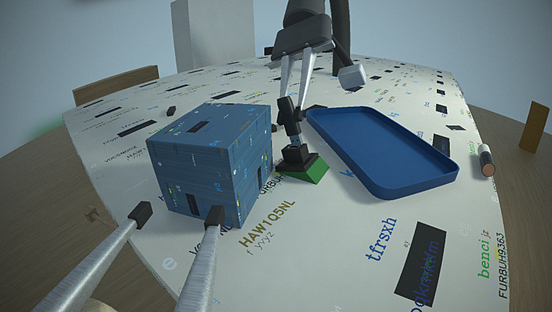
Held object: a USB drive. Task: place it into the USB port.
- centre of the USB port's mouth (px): [293, 146]
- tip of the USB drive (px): [297, 144]
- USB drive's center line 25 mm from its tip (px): [290, 122]
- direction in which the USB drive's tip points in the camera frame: [0.30, 0.92, 0.25]
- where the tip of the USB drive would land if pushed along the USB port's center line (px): [298, 146]
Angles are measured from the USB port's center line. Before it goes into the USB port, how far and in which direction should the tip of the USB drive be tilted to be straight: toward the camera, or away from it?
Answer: 6° away from the camera
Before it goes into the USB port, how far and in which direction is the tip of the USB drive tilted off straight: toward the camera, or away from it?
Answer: 6° toward the camera
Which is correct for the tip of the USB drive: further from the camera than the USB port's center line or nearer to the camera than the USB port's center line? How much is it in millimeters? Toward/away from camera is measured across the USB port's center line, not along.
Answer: Can't tell exactly from this view: probably between 15 mm nearer and 0 mm. A closer look or another angle would help.
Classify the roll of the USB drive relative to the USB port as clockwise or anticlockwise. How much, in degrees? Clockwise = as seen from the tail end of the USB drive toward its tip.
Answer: Unclear from this view: somewhere between 32° clockwise and 10° anticlockwise. A closer look or another angle would help.
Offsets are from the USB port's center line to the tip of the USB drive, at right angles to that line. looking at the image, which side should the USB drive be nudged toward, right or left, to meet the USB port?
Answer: left
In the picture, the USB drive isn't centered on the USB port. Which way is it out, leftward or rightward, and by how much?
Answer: Rightward, 5 mm
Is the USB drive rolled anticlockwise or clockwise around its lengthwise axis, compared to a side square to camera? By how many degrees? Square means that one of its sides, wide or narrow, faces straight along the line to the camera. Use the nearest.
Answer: Can't tell exactly from this view: probably between 53° clockwise and 11° clockwise. I'd look again from closer, or from another side.
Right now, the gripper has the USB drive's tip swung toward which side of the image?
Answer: Right
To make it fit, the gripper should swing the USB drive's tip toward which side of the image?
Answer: Left
